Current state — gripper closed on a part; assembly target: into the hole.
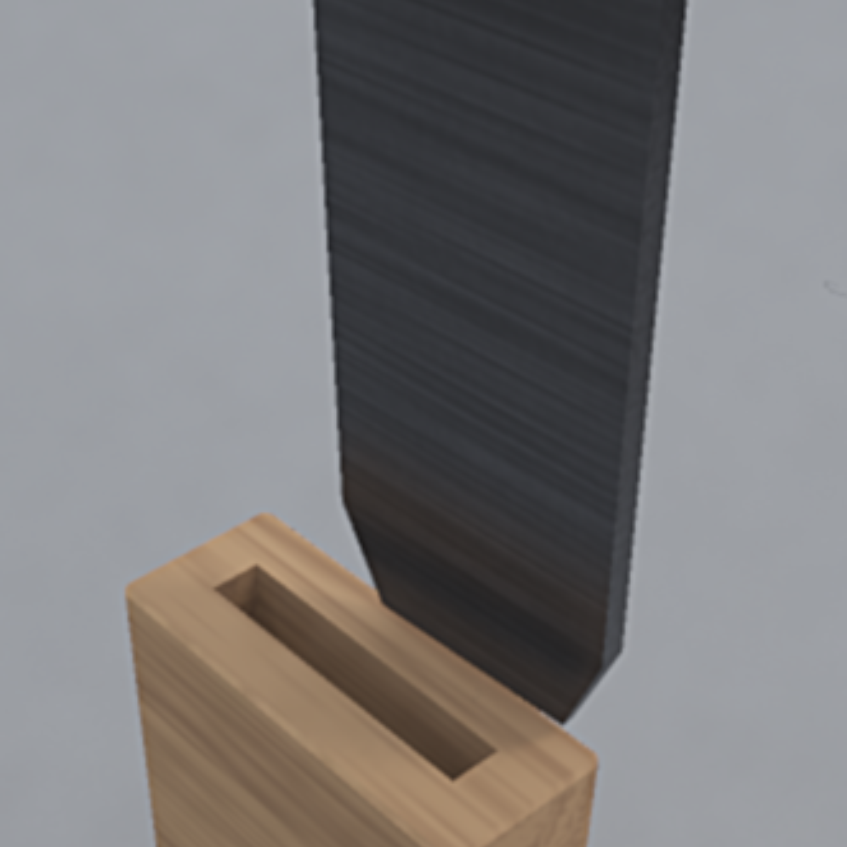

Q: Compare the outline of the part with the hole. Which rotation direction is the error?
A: Counterclockwise

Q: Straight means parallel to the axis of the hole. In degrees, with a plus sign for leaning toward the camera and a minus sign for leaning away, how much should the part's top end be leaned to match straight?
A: -2°

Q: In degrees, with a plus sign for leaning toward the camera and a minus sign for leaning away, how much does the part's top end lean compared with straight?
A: +2°

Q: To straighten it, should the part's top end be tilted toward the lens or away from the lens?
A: Away from the lens, 2 degrees.

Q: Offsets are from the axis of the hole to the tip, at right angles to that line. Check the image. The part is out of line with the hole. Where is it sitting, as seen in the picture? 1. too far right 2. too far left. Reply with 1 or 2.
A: 1

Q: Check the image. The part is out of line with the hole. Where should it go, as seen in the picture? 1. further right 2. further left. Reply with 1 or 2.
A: 2

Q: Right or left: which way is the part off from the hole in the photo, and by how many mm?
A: Right, 9 mm

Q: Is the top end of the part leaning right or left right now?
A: Left

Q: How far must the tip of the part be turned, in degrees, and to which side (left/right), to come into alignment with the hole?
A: 2 degrees, left

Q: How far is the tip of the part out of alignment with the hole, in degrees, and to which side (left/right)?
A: 2 degrees, right
